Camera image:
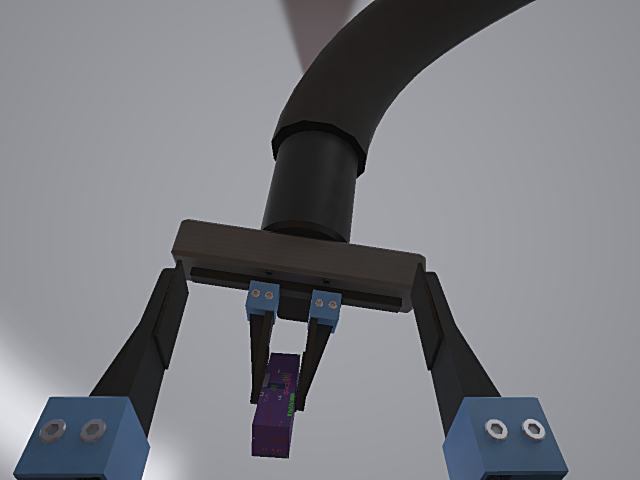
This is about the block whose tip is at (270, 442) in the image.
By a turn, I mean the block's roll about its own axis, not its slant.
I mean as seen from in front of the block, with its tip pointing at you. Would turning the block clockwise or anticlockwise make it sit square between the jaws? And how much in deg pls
clockwise, 5.3°
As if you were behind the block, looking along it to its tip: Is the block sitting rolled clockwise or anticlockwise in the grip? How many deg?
clockwise, 5.3°
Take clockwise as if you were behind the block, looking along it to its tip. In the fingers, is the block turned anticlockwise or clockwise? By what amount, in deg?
clockwise, 5.3°
